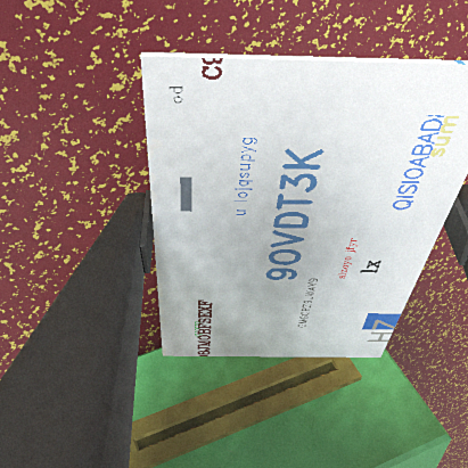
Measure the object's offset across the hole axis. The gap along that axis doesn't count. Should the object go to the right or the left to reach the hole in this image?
The left
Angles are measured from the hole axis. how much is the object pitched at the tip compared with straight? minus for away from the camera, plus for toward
-4°
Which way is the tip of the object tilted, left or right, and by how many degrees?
Left, 3 degrees
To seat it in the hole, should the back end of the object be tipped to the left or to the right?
left
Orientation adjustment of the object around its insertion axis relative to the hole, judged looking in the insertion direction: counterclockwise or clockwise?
counterclockwise
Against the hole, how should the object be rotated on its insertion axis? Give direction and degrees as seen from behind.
Anticlockwise 23°
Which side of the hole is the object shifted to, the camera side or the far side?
The far side, 5.3 mm.
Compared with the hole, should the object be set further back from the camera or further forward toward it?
Further forward
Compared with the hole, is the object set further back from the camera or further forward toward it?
Further back
